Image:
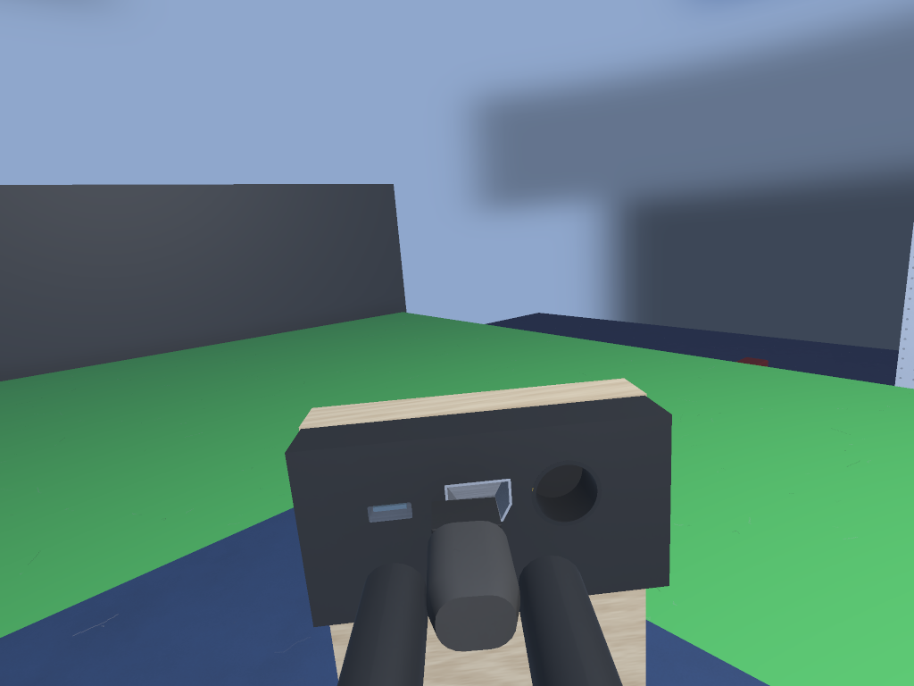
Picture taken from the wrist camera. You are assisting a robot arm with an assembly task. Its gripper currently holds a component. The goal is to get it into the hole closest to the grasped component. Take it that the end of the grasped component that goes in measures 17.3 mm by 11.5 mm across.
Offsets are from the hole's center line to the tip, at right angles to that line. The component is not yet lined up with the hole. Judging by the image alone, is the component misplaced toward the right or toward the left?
Toward the left
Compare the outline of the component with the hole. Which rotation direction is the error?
Clockwise
